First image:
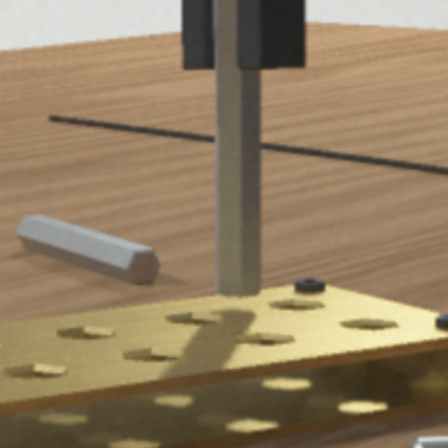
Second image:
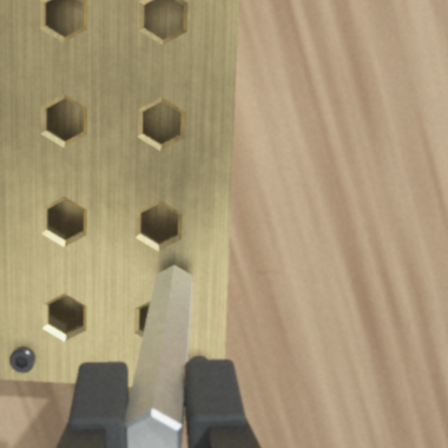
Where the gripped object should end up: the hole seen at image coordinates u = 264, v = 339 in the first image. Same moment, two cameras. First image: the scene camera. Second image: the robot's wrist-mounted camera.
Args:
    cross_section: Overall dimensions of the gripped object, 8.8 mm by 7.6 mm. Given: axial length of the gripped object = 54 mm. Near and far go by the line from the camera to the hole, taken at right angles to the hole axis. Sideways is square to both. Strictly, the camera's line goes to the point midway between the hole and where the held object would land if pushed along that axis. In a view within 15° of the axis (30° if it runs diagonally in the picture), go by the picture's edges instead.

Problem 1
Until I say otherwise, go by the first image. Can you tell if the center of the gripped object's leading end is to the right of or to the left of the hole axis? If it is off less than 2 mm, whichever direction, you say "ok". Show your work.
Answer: Tip at [238, 293], hole at [264, 339]
Gap along the axis ≈ 2.5 mm
Pushed straight in, it lands at [238, 307]
Its miss has a component of 26.8 px to the left
Scale that way ≈ 5.83 px/mm
Offset = 26.8 / 5.83 = 4.6 mm
Final answer: Left
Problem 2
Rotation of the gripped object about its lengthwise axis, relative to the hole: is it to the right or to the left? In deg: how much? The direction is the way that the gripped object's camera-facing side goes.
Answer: 2° right
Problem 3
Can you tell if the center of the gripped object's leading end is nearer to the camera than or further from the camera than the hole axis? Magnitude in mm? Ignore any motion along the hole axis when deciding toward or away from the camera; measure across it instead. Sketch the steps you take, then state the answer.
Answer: The first image: tip at [238, 293], hole at [264, 339]
The second image: tip at [174, 283], hole at [64, 221]
Let g be the gap along the axis, d the offset away from the first image's camera, and s the offset to the right in the first image
s ≈ -4.6 mm
In the first image it looks 8.0 mm out along the axis: 0.98 g + 0.21 d = 8.0
In the second image it looks 26.9 mm across the axis (right is positive): 1.0 d - 0.03 s = 26.9
Solving: g = 2.4 mm, d = 26.8 mm
Final answer: 26.8 mm further
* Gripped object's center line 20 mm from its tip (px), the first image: [237, 182]
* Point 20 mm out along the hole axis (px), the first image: [265, 220]
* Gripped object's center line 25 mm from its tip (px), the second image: [166, 338]
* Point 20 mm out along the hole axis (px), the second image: [40, 254]
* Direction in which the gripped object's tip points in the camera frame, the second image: [0.07, -0.15, 0.99]
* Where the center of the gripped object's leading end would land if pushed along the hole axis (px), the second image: [174, 279]
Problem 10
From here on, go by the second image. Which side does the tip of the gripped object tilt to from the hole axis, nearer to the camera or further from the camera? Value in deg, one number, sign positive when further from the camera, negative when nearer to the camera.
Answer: +1
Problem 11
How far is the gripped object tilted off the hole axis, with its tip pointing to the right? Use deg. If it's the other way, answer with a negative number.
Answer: 0
